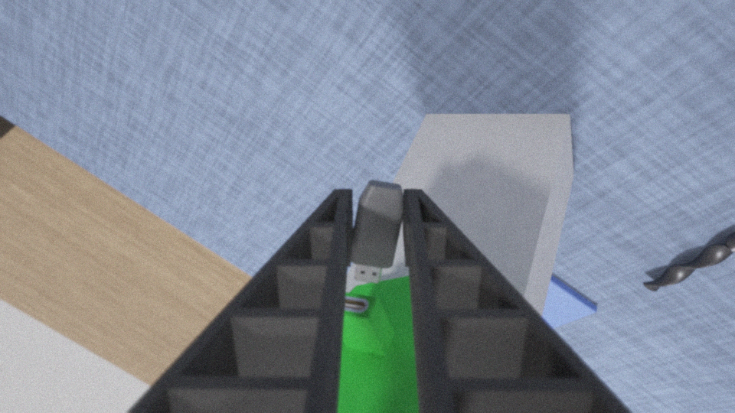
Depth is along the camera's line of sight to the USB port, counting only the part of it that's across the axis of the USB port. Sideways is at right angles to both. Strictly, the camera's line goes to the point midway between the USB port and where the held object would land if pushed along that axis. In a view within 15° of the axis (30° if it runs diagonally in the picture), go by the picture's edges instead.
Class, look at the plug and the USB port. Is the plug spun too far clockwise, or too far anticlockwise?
anticlockwise
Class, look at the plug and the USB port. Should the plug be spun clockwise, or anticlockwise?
clockwise
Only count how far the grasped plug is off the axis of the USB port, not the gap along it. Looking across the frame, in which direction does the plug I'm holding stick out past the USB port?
To the right.
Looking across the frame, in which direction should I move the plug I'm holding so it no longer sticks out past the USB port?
To the left.
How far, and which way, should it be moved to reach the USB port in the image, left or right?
7 mm left
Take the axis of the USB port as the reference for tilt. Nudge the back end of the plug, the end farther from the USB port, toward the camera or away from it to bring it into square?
Toward the camera
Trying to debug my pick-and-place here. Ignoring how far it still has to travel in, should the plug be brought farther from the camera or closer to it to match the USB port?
Closer
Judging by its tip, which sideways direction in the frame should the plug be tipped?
Right
